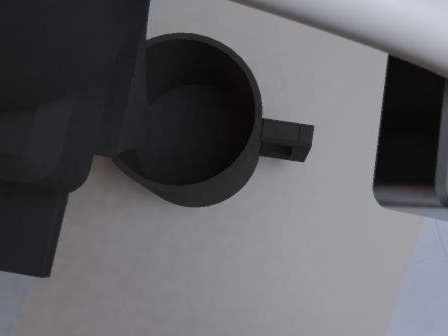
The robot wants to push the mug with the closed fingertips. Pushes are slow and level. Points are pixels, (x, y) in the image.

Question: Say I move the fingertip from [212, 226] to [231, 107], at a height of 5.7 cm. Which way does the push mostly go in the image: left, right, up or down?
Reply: up

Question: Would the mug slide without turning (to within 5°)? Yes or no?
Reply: No
